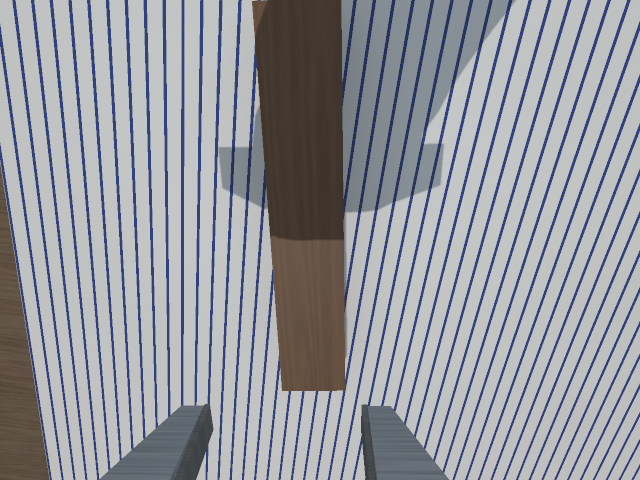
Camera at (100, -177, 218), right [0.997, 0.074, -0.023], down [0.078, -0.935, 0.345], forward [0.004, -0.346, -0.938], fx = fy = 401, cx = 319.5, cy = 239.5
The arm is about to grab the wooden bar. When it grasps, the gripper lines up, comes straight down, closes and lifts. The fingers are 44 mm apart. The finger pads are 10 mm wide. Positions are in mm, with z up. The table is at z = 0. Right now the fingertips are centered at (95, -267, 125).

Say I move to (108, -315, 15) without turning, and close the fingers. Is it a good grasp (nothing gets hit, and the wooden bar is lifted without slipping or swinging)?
No

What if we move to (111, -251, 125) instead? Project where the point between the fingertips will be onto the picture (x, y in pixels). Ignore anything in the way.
(345, 376)

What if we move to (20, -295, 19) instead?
(172, 302)
